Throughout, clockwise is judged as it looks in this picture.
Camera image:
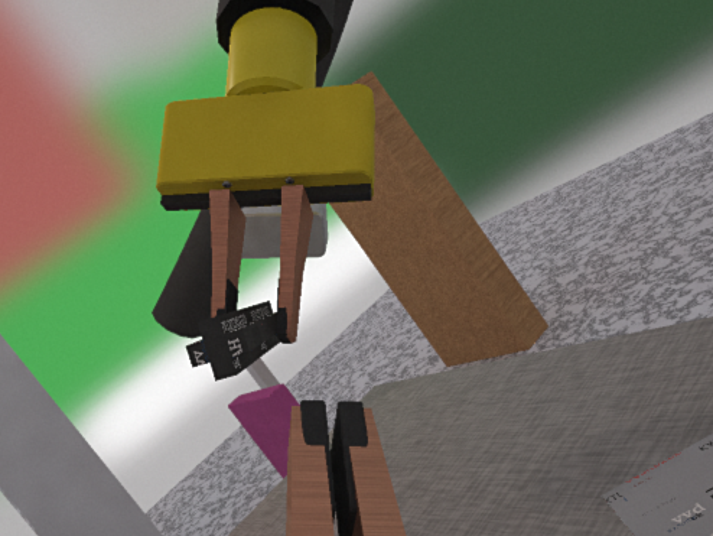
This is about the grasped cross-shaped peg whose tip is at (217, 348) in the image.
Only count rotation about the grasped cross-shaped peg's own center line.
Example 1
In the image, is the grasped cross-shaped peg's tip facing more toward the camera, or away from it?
toward
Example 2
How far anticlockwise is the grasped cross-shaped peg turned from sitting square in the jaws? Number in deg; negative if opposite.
16
